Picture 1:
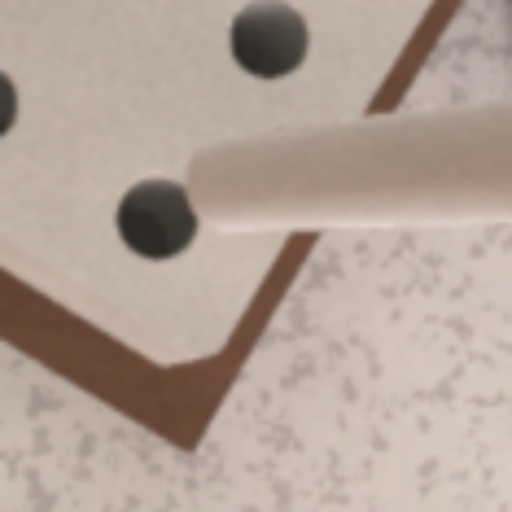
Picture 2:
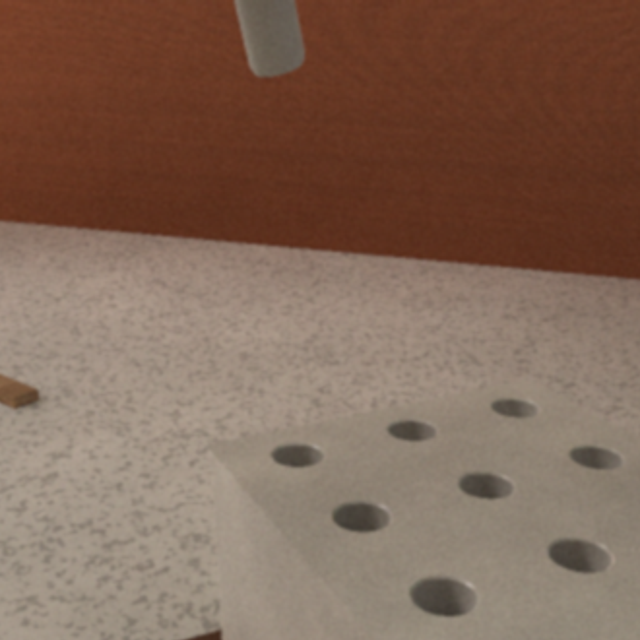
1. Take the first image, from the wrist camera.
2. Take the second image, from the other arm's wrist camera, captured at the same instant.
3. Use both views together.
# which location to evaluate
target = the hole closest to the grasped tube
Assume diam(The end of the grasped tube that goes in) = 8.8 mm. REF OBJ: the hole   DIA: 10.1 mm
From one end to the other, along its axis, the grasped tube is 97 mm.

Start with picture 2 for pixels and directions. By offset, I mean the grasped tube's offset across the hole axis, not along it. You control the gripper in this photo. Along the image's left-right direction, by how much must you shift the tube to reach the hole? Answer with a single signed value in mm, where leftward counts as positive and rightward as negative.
-3 mm
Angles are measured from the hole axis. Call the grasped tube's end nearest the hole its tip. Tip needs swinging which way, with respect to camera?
Toward the camera.
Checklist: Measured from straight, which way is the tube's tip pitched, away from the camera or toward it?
The tip is pitched 12° away from the camera.
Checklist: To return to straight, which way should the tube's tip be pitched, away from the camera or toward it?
The tip should be pitched 12° toward the camera.
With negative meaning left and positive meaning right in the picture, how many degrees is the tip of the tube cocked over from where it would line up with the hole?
12°
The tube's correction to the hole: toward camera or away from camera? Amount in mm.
Toward camera, 1 mm.
